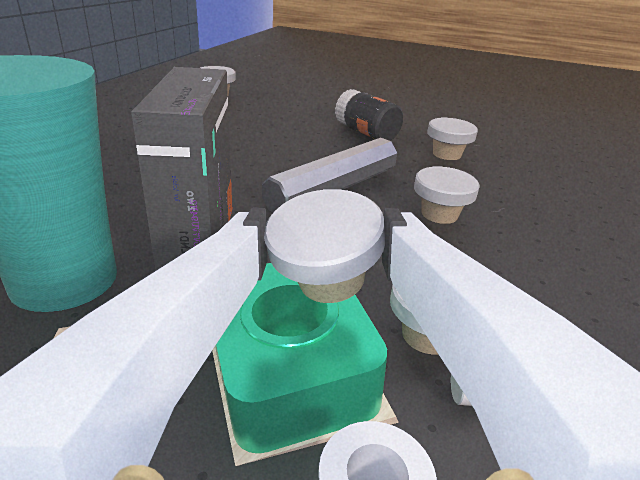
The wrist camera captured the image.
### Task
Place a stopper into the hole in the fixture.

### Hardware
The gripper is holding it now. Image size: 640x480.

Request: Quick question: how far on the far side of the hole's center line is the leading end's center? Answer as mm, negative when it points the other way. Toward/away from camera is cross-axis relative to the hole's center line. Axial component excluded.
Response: 0.1

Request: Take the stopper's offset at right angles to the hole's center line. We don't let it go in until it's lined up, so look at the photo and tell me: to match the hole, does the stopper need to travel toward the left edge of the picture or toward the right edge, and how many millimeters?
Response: Toward the left edge, 15.1 mm

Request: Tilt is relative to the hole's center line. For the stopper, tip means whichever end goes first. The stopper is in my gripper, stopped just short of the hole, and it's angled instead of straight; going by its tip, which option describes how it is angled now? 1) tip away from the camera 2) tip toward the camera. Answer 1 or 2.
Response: 1

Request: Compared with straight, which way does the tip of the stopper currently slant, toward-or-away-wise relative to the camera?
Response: Away from the camera

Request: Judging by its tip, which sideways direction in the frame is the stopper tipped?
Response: Right
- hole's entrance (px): (289,309)
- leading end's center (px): (331,278)
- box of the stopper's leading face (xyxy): [299, 256, 364, 303]
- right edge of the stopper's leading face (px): (364,275)
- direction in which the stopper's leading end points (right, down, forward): [0.13, 0.76, 0.64]
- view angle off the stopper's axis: 45 degrees
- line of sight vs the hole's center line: 48 degrees

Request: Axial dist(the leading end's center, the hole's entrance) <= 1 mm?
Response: no
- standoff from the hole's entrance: 13.6 mm
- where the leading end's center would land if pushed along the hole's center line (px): (331,308)
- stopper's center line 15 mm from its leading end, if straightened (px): (332,243)
